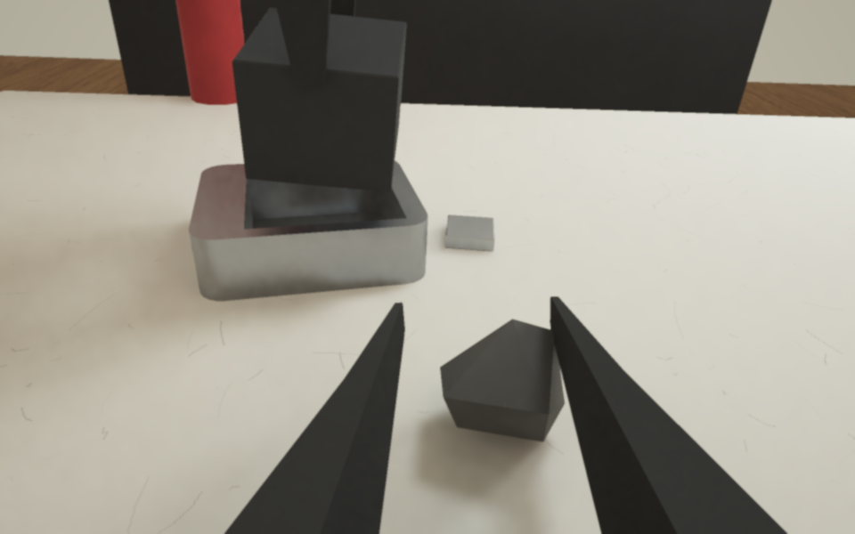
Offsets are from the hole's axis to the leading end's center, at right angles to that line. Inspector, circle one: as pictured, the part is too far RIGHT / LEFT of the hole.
Right

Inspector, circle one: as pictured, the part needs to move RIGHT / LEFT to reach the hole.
Left

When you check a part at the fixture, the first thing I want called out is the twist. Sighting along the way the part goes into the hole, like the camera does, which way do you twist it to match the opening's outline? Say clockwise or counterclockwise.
counterclockwise

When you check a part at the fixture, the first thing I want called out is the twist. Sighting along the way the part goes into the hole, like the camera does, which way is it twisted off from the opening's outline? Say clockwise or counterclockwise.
clockwise

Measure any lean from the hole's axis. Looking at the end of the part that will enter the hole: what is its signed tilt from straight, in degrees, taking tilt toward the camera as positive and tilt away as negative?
-11°

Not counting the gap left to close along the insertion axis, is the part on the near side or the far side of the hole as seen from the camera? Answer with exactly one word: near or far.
far

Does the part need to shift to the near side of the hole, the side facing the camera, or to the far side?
near

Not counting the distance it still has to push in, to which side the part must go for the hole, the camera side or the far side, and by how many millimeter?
To the camera side, 3 mm.

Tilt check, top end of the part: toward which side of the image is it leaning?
Right

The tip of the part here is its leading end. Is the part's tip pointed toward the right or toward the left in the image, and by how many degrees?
Toward the left, 2°

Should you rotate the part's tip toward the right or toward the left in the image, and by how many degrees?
Toward the right, 2°
